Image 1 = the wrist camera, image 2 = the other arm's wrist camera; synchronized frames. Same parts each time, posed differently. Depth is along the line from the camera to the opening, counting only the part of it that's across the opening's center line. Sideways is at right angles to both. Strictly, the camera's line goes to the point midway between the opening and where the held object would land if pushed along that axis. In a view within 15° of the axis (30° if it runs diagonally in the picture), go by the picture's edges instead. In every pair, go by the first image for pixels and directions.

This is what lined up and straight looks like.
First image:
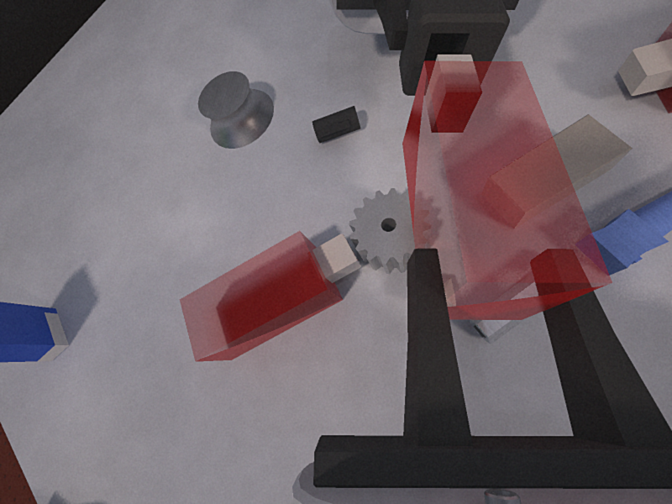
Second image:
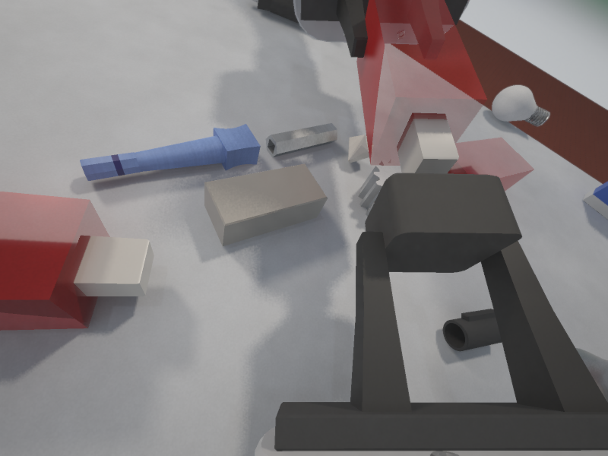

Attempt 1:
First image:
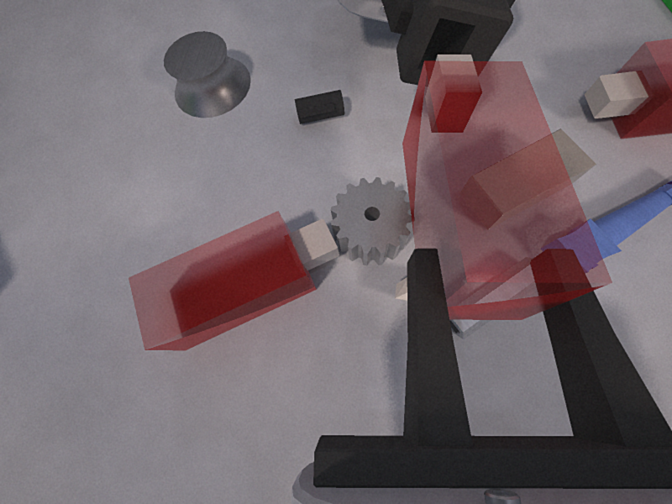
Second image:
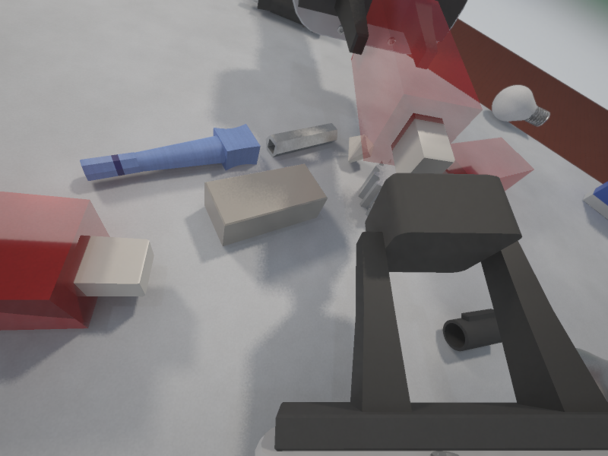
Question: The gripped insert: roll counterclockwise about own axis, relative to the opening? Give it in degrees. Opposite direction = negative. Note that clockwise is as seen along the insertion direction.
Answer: 10

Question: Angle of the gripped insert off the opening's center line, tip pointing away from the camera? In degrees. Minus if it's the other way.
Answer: 0

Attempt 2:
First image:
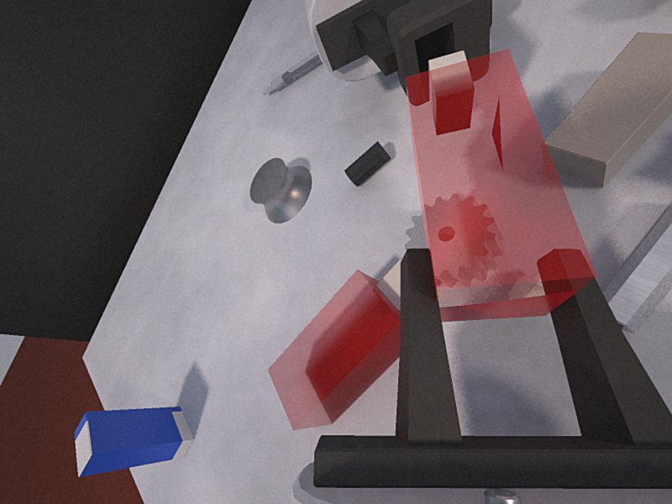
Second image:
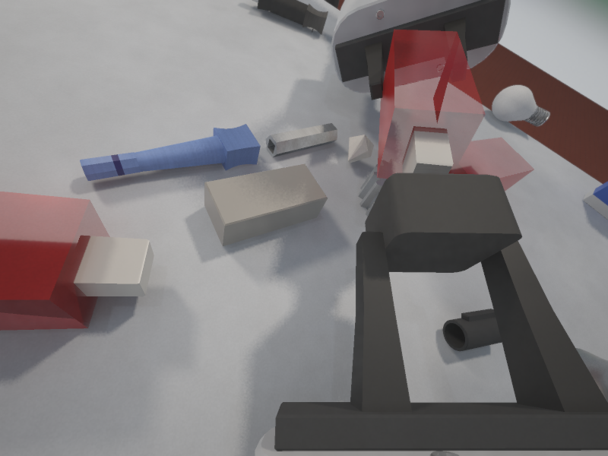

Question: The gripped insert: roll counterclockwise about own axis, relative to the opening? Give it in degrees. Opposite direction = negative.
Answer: -4

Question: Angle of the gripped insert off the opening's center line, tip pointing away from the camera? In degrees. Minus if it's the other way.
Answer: -3
